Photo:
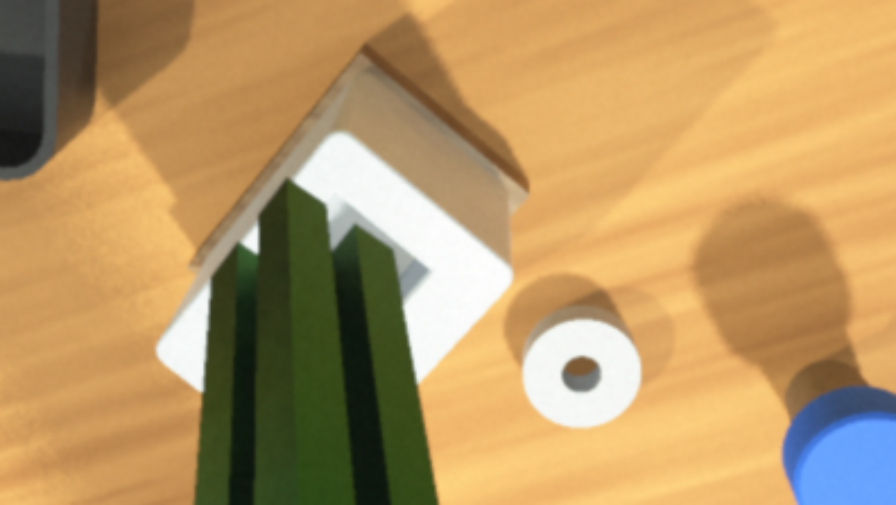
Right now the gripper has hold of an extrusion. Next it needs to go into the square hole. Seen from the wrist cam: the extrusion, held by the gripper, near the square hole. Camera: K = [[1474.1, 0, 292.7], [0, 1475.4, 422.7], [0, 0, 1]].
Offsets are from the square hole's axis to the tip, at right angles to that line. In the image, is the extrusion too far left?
Yes
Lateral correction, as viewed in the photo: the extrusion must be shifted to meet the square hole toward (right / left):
Right
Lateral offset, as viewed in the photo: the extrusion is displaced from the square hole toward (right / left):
Left
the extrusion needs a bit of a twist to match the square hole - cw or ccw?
cw
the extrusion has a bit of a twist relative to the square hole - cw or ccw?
ccw
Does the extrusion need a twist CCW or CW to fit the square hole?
It needs a 2.0° twist CW.
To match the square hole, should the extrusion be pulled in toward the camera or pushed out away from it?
Pushed out
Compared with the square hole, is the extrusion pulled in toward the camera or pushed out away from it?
Pulled in
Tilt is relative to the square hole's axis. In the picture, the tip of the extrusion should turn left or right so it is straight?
right
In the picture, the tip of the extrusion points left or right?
left
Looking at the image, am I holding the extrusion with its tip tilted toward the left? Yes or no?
Yes
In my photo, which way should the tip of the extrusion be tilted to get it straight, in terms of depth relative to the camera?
Away from the camera
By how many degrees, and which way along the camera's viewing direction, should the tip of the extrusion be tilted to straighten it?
4.3° away from the camera
